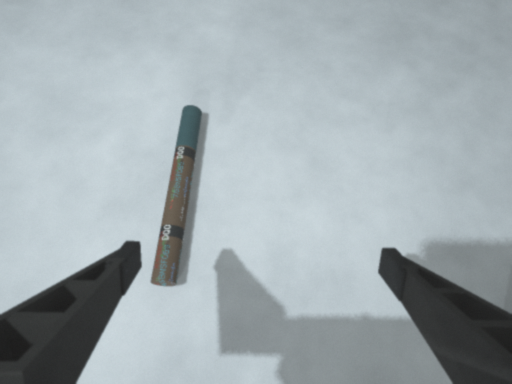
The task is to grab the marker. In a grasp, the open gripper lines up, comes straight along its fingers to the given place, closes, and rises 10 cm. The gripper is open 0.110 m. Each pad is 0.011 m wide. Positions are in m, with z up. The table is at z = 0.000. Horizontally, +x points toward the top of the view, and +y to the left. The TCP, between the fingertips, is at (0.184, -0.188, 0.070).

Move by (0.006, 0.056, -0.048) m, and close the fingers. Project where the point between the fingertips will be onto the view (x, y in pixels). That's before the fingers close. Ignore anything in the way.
(161, 271)

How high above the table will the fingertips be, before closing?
0.022 m

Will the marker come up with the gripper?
No.

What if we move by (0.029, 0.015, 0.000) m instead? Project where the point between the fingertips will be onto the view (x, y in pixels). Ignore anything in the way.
(231, 200)

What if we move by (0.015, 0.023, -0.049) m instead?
(219, 257)
